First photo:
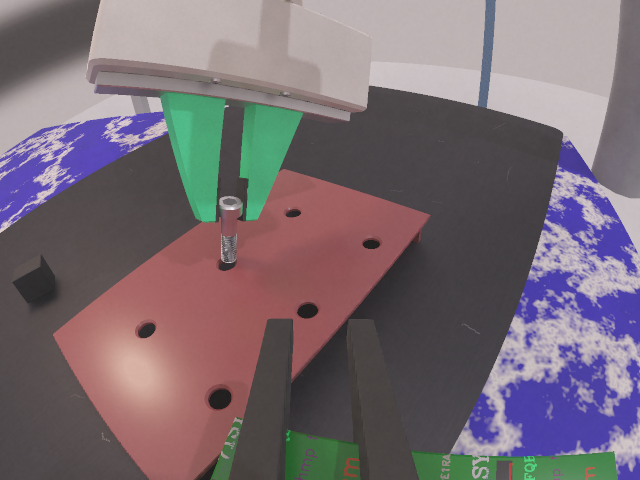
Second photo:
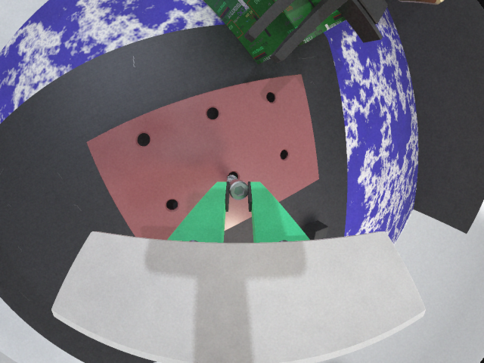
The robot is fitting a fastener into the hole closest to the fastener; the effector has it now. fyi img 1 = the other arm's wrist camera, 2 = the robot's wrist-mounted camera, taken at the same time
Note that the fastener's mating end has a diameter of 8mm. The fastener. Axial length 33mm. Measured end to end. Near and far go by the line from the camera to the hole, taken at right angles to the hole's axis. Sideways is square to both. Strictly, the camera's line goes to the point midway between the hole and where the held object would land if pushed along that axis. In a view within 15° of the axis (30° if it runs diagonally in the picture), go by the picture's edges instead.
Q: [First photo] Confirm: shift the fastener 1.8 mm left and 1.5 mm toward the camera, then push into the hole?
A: Not yet. Tilt the fastener's tail end 14° left, pivoting on its leading end. Then make that move, and slide it straight in.
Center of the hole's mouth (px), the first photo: [226, 263]
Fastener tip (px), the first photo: [228, 258]
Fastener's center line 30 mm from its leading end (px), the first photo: [229, 207]
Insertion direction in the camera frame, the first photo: [0.07, 0.76, 0.64]
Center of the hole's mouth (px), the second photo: [233, 177]
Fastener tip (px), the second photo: [231, 179]
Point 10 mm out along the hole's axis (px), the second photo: [238, 181]
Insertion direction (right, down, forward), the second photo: [-0.41, -0.28, 0.87]
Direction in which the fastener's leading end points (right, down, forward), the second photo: [-0.18, -0.24, 0.95]
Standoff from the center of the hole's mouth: 1.0 mm
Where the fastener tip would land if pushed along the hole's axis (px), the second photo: [231, 179]
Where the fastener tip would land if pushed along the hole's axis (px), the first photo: [229, 260]
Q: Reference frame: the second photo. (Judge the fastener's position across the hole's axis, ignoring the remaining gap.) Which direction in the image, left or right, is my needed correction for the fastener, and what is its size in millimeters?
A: Right, 2.0 mm
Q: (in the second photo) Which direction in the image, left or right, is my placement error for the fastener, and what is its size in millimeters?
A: Left, 2.0 mm
